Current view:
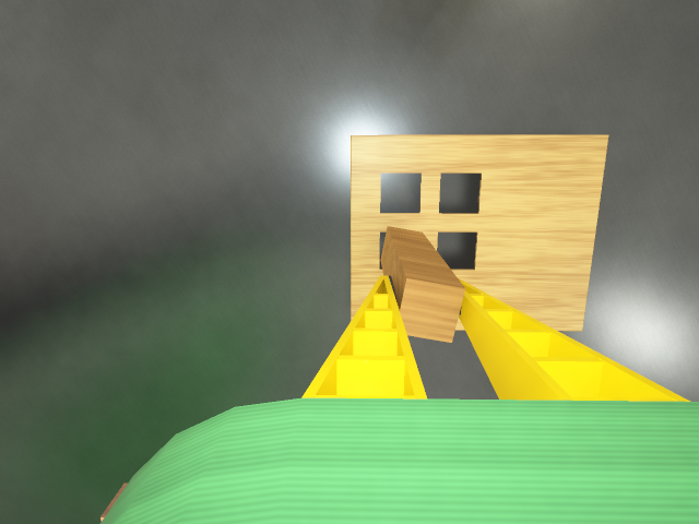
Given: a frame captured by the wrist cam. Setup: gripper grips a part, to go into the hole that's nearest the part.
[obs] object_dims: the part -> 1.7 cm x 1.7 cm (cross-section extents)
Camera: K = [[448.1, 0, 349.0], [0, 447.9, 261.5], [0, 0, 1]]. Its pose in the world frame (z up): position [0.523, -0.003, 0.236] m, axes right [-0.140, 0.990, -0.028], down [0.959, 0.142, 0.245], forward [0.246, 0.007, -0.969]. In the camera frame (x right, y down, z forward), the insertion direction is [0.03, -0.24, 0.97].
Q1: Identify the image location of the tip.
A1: [401, 246]
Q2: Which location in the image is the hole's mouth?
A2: [399, 251]
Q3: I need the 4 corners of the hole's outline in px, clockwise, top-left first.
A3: [379, 231], [419, 231], [418, 270], [379, 269]
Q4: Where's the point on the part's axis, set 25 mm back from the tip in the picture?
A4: [406, 258]
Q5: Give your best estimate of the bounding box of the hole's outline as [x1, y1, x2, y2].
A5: [379, 231, 419, 270]
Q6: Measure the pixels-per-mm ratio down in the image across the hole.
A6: 2.0
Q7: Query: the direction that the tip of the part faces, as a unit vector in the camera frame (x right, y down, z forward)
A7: [0.02, -0.24, 0.97]
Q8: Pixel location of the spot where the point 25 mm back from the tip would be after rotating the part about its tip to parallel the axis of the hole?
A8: [406, 258]
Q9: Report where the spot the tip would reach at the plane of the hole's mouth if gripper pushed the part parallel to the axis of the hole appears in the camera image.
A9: [400, 243]
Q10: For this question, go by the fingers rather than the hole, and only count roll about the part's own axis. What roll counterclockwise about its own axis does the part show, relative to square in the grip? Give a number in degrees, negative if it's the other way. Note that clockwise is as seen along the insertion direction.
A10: -10
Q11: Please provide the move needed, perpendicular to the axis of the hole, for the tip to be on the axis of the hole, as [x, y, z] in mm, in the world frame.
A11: [3.9, 0.1, 0.0]
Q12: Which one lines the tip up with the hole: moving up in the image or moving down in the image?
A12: Down
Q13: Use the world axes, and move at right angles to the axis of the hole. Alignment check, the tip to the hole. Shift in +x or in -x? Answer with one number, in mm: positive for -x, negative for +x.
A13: -4
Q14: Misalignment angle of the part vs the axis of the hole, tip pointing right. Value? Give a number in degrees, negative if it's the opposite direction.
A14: 0
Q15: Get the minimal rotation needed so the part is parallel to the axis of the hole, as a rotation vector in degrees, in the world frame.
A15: [0, 0, 0]
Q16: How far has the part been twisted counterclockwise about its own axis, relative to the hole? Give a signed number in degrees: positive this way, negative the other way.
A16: -10
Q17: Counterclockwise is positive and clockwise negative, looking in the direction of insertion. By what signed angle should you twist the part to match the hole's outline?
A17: +10°
